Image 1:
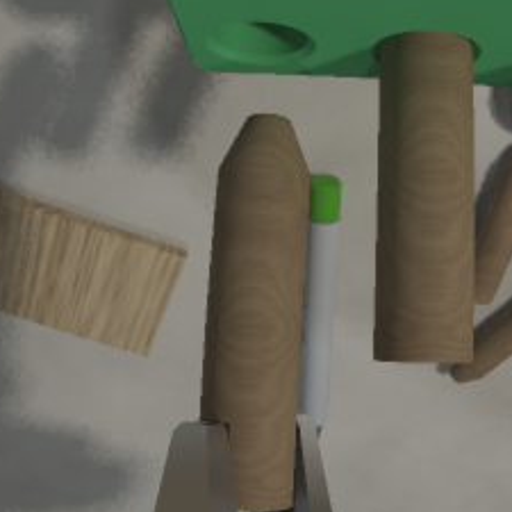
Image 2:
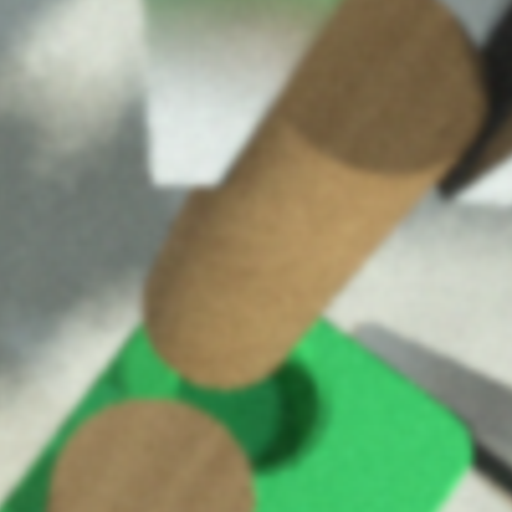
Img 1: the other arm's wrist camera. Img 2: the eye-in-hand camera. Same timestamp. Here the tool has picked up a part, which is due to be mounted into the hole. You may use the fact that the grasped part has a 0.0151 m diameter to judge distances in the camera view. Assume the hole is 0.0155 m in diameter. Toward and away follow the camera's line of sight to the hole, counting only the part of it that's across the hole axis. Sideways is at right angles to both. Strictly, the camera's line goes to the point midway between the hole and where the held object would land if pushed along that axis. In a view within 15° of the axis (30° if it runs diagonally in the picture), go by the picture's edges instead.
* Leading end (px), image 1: (268, 120)
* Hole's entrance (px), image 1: (260, 44)
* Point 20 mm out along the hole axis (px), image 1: (253, 165)
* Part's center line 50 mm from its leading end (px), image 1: (247, 428)
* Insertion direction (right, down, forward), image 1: [0.03, -0.99, 0.14]
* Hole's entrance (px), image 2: (250, 395)
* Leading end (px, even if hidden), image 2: (201, 339)
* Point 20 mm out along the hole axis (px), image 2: (284, 340)
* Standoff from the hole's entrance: 11 mm
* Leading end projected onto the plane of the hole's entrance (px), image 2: (188, 369)
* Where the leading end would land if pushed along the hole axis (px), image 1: (272, 61)

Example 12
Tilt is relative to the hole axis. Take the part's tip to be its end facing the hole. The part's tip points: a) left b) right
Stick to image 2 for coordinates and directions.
a

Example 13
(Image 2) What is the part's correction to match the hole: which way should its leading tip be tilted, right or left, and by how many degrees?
Right, 3 degrees
